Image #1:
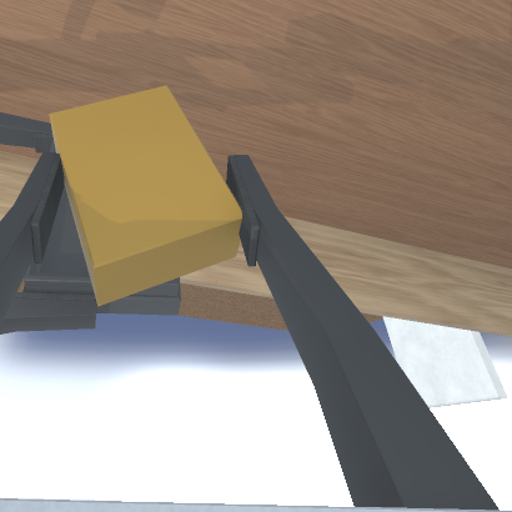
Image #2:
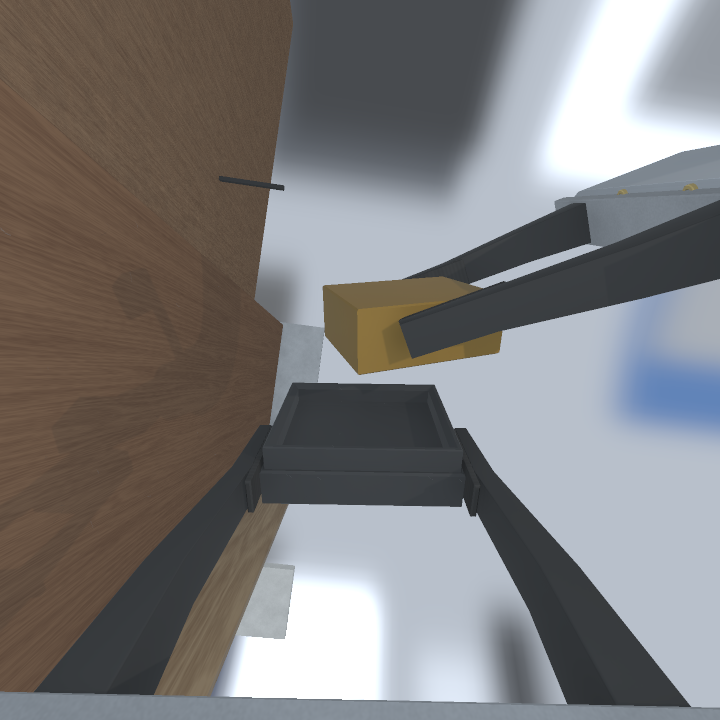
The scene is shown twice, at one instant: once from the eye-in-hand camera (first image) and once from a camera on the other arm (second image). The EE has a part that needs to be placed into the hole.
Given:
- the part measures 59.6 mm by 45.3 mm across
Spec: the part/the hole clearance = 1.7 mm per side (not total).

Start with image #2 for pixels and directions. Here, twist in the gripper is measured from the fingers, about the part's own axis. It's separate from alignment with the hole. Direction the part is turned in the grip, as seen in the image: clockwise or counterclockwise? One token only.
counterclockwise
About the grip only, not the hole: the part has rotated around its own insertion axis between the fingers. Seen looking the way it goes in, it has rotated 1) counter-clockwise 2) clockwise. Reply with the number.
1
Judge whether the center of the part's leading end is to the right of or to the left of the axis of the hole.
Right
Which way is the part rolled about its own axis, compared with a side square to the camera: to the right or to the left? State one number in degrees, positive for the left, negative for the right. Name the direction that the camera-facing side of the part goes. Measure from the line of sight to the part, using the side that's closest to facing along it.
-27
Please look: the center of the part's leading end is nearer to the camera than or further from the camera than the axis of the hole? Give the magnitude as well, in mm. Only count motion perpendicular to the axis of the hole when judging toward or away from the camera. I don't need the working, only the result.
Further, 13.2 mm
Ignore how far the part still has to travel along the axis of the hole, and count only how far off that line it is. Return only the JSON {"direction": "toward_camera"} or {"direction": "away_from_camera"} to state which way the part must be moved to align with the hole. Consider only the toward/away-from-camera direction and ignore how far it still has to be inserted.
{"direction": "toward_camera"}
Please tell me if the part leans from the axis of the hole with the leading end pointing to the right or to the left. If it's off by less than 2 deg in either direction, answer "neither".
neither
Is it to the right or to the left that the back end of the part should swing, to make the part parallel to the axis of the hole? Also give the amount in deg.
Right, 1 deg
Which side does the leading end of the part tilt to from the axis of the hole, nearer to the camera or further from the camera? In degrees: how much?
Further, 2 deg
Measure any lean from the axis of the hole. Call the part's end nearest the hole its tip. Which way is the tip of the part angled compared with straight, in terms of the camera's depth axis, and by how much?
Away from the camera, 2°
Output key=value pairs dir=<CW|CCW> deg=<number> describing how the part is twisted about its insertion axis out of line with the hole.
dir=CCW deg=20
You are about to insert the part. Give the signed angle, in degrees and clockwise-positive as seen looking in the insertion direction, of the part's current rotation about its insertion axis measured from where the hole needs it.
-20°
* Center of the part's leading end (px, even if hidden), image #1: x=137, y=201
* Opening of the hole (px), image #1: x=107, y=197
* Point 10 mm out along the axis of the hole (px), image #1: x=107, y=183
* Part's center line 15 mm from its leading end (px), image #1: x=137, y=175
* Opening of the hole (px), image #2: x=363, y=410
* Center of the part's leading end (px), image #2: x=406, y=344
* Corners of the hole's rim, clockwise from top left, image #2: x=298, y=385, x=428, y=387, x=450, y=444, x=274, y=441
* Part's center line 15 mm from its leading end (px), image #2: x=407, y=310
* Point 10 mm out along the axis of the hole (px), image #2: x=363, y=388
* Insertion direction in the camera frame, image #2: [-0.01, 0.94, 0.35]
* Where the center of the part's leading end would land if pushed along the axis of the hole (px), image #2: x=403, y=398
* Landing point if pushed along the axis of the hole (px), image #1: x=135, y=238
